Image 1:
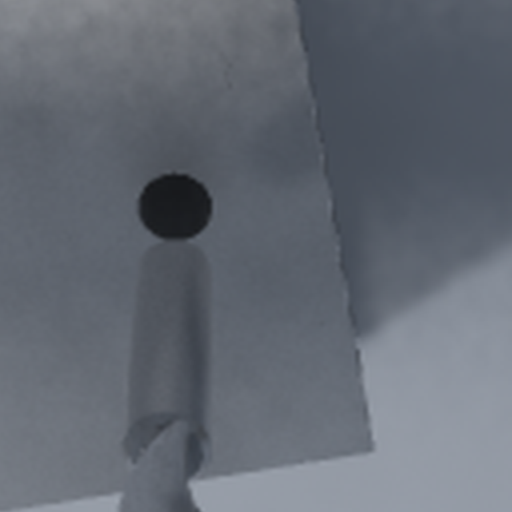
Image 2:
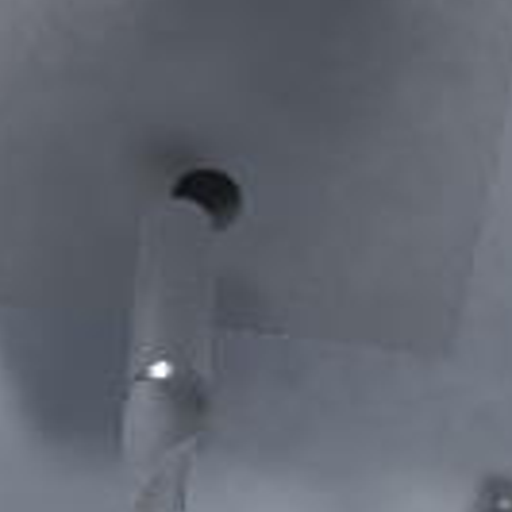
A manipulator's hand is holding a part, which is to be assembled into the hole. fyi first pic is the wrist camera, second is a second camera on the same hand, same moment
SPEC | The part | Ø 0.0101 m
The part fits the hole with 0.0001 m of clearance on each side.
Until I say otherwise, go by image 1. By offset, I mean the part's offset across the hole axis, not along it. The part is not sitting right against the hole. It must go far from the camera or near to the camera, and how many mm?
Near to the camera, by 4.1 mm.
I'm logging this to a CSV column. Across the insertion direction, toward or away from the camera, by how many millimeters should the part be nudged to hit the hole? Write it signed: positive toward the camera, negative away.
4.1
